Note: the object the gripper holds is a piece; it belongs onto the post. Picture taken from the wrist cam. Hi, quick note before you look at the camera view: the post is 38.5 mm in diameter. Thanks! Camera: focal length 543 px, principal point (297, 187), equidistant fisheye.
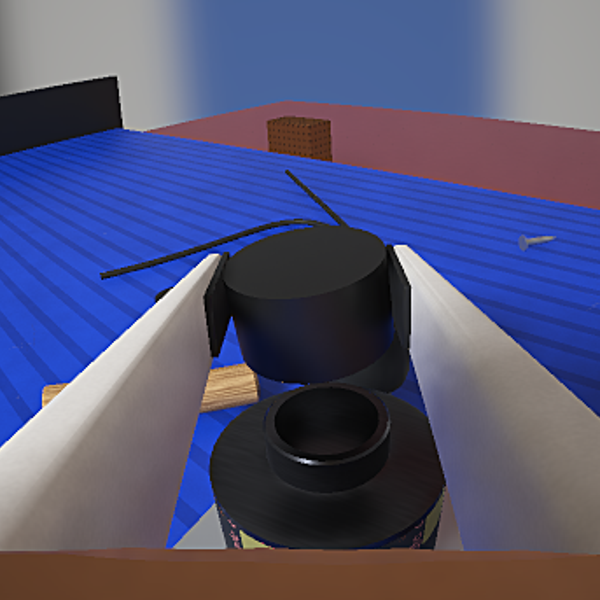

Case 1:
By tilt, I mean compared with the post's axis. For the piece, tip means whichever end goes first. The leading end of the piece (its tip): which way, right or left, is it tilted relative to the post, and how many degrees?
Right, 6°
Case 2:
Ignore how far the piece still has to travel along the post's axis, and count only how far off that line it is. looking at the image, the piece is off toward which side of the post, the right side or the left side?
the left side
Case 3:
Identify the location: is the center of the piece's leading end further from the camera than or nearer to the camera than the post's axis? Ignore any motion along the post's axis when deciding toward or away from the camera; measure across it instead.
Further
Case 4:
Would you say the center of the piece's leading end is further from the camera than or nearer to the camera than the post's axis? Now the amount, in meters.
Further, 0.0032 m
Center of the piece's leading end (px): (317, 337)
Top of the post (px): (326, 418)
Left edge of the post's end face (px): (265, 420)
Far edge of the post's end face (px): (324, 382)
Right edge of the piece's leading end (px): (393, 326)
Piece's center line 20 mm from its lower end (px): (306, 274)
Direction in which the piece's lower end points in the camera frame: [0.16, 0.94, 0.29]
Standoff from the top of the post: 0.0278 m
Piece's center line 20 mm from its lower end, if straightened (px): (313, 273)
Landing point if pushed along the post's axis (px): (321, 412)
